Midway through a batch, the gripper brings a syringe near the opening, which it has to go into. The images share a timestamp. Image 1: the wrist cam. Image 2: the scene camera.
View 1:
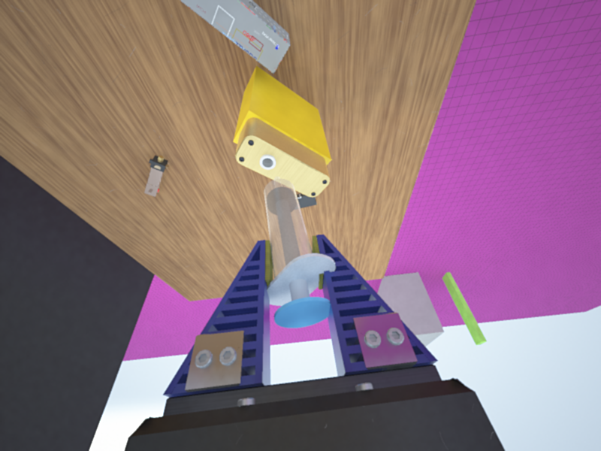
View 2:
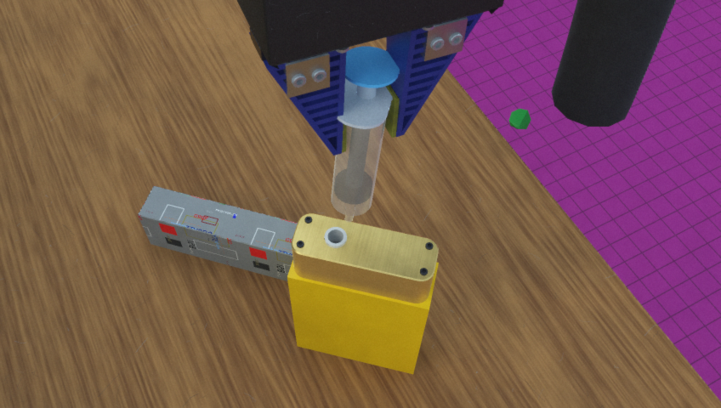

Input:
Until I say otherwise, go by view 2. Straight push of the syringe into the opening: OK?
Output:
Not yet. Tilt the syringe's back end 4° left and 7° to the near side, pivoting on its tip. Move the syringe 7 mm left. Then slide it straight in.
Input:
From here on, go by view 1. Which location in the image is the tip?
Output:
[276, 178]
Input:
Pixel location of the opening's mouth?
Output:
[267, 162]
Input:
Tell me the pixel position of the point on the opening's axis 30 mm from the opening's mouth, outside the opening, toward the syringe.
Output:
[266, 189]
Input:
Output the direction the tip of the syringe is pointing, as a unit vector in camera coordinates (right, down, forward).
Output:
[-0.18, -0.70, 0.69]
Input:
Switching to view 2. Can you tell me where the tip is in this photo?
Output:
[348, 219]
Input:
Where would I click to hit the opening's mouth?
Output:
[335, 236]
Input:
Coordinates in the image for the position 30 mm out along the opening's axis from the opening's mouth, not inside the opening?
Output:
[335, 206]
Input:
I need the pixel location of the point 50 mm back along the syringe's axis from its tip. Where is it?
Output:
[357, 152]
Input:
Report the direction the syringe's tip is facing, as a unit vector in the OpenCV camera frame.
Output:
[-0.08, 0.64, 0.76]
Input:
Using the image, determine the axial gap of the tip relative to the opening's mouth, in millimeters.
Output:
17 mm
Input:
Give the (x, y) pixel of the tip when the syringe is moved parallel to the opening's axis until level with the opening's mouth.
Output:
[348, 235]
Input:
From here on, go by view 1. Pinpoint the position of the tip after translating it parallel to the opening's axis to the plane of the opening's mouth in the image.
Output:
[276, 164]
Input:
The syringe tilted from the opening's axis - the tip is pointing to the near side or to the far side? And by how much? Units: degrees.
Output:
Far side, 5°
